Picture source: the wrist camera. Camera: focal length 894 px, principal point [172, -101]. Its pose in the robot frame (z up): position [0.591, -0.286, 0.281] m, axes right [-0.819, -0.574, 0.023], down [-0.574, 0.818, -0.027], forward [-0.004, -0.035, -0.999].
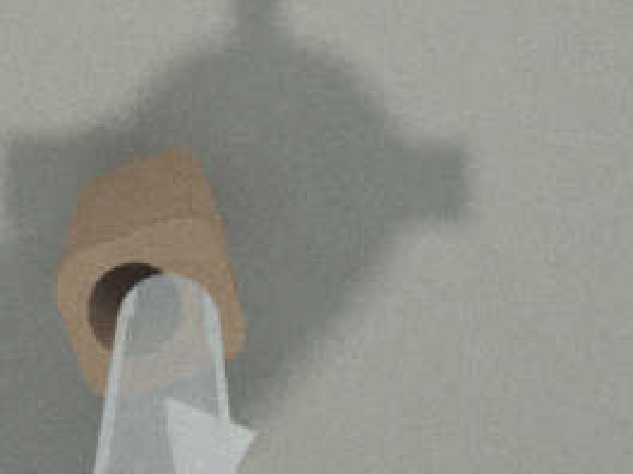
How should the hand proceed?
Shift the grasped object 0.76 cm left and 0.67 cm away from the camera. Then push it straight in.

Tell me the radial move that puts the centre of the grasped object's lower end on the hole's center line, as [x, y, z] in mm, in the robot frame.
[2.4, 9.9, 0.0]

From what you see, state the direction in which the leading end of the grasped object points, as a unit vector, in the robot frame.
[-0.04, 0.00, -1.00]

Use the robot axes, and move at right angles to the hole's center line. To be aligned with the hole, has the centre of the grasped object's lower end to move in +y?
Yes

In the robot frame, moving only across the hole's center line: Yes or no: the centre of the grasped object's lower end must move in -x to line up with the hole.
No

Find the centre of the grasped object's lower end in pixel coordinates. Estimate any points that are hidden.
[168, 323]

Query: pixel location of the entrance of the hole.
[134, 310]

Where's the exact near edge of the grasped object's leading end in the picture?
[168, 277]

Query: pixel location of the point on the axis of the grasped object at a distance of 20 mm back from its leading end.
[167, 368]

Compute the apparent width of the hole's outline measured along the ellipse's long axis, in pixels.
96

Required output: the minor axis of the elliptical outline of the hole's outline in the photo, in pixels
94

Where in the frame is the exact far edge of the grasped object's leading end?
[168, 370]

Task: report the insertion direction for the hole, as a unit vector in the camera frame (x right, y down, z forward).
[-0.02, 0.03, 1.00]

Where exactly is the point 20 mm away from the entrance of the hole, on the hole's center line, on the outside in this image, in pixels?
[132, 350]

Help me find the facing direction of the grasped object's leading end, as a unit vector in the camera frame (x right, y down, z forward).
[0.01, 0.05, 1.00]

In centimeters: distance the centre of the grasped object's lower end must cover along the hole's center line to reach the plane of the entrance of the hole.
2.26 cm

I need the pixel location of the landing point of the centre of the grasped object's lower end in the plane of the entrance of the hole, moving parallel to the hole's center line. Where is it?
[166, 281]
